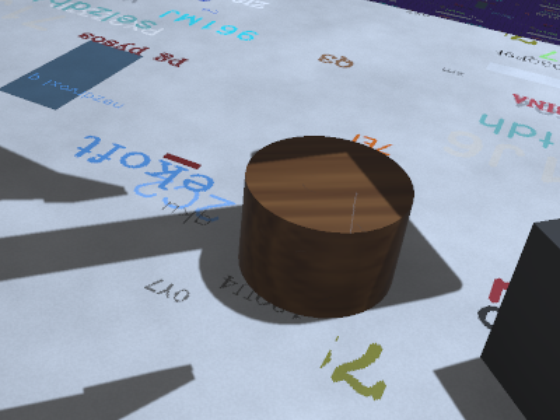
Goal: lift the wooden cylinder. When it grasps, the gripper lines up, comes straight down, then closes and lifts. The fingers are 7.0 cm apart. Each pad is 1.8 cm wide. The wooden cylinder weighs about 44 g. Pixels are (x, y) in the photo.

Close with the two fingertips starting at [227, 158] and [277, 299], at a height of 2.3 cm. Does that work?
No
